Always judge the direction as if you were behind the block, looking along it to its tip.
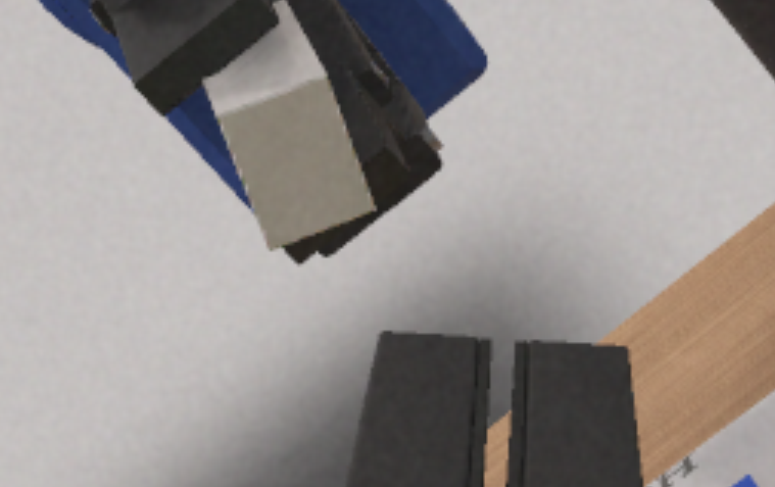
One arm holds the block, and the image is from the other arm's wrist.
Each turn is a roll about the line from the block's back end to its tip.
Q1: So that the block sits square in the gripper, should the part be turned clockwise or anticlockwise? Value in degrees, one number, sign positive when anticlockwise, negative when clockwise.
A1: -19
